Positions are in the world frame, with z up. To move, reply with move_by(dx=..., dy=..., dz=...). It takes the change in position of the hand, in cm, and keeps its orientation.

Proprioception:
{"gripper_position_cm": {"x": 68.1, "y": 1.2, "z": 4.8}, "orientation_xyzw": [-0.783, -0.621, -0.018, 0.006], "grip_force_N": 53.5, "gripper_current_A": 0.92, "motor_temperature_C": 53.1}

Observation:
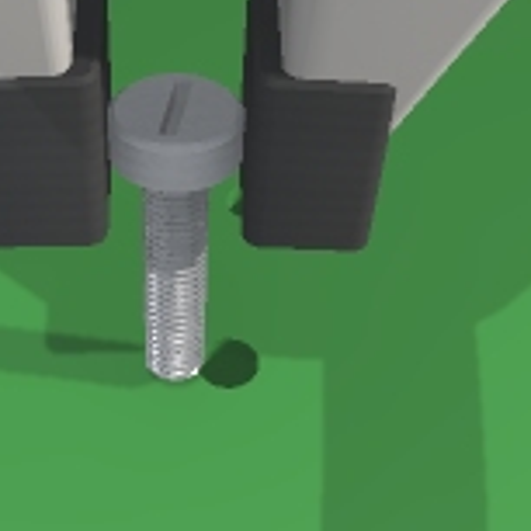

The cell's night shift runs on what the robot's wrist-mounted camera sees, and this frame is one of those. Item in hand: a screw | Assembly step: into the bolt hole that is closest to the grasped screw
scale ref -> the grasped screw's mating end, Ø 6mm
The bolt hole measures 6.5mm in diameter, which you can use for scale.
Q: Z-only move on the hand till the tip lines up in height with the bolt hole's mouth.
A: move_by(dx=0.0, dy=0.0, dz=-0.2)
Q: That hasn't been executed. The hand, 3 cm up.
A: move_by(dx=0.0, dy=0.0, dz=3.0)
